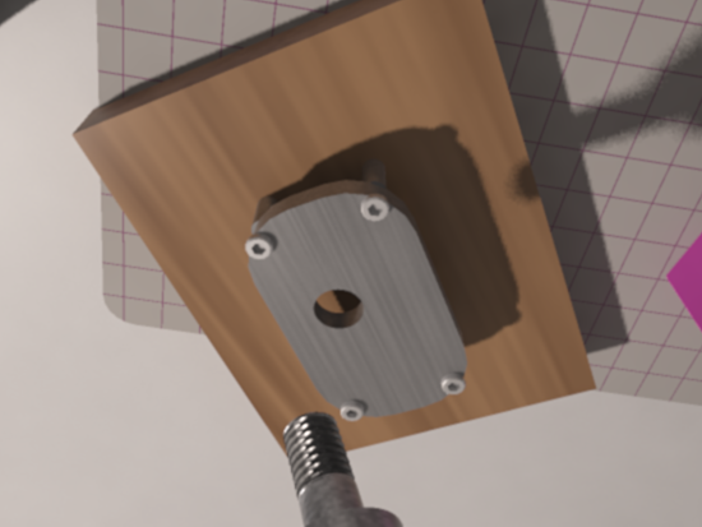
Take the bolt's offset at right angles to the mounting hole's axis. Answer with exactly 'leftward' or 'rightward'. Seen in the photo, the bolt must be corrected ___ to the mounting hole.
rightward

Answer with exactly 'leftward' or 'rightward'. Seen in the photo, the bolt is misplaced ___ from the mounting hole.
leftward

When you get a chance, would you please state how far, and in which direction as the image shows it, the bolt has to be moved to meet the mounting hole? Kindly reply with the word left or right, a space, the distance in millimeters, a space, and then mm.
right 4.2 mm

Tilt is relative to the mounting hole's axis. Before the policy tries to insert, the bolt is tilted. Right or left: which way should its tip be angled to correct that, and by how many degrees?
Right, 16 degrees

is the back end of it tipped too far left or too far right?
right

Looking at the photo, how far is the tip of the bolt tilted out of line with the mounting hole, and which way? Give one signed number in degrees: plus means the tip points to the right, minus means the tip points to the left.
-16°

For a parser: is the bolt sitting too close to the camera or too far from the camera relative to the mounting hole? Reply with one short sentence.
It is too close to the camera.
